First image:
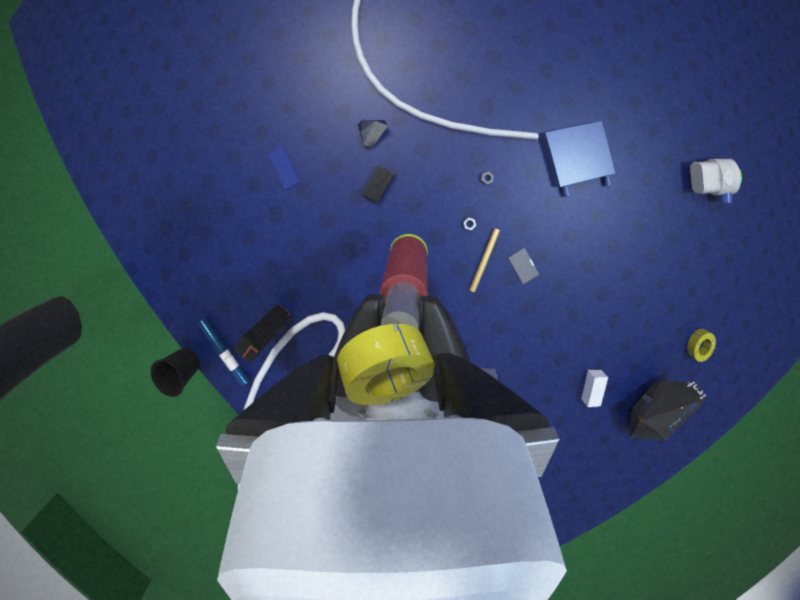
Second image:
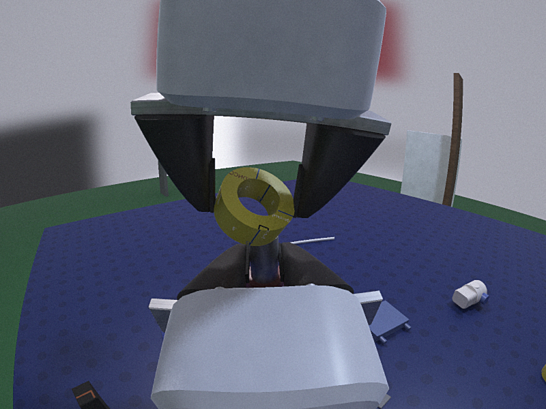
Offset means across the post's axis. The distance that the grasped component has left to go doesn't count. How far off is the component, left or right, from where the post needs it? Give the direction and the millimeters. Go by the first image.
6.3 mm left
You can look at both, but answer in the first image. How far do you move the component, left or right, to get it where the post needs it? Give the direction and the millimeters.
6.3 mm right
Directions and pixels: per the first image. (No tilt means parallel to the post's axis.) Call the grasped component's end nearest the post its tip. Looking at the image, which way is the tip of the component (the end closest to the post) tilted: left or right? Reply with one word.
left
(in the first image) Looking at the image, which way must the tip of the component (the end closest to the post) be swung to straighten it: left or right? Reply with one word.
right
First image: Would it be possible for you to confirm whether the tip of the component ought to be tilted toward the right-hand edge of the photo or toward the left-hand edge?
It ought to be tilted toward the right-hand edge.
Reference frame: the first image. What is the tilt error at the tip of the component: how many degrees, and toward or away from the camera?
20° toward the camera
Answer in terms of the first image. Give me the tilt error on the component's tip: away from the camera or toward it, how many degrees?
Toward the camera, 20°
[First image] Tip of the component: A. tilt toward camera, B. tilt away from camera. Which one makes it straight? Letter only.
B
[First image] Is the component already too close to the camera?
No
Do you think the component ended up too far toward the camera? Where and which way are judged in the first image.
No
